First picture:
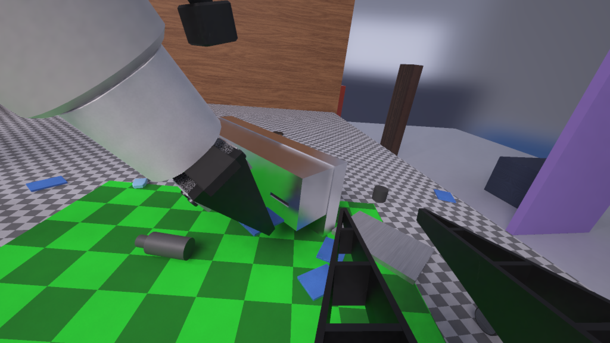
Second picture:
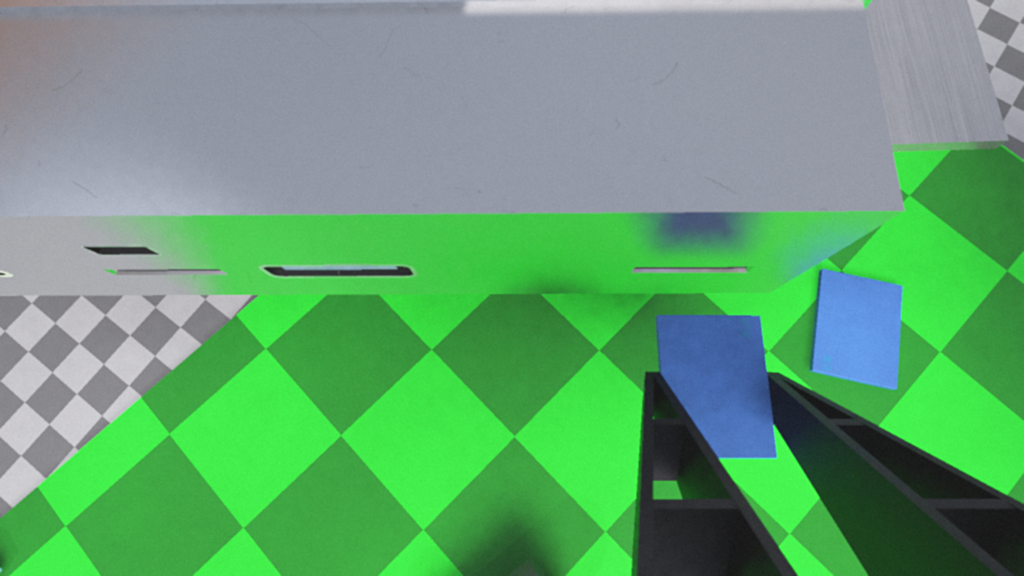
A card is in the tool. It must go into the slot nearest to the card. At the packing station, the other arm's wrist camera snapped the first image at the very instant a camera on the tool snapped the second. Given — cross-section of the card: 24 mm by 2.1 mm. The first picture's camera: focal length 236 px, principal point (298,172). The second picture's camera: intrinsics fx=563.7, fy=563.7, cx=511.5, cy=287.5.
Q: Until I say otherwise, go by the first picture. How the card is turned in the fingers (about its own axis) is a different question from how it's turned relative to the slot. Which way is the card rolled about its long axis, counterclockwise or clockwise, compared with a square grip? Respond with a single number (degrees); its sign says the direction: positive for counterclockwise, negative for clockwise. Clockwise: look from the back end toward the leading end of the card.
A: 0
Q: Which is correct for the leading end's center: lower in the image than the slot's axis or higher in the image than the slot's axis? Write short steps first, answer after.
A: Leading end at (275,213), slot at (279,199)
Gap along the axis ≈ 8.4 mm
Pushed straight in, it lands at (282,210)
Its miss has a component of 11.7 px toward the bottom of the picture
Scale that way ≈ 1.08 px/mm
Offset = 11.7 / 1.08 = 10.8 mm
=> Lower
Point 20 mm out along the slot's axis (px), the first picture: (261,206)
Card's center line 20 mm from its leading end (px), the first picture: (257,222)
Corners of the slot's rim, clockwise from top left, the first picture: (270,192), (288,203), (287,206), (270,195)
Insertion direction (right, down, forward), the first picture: [0.70, -0.23, 0.67]
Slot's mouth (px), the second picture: (691,269)
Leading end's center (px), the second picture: (707,315)
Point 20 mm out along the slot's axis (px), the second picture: (699,359)
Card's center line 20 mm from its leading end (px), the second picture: (715,402)
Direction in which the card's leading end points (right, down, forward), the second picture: [0.00, -0.96, 0.27]
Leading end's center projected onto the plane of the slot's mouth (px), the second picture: (704,281)
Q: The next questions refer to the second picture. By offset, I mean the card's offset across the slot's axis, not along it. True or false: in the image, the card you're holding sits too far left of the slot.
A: False
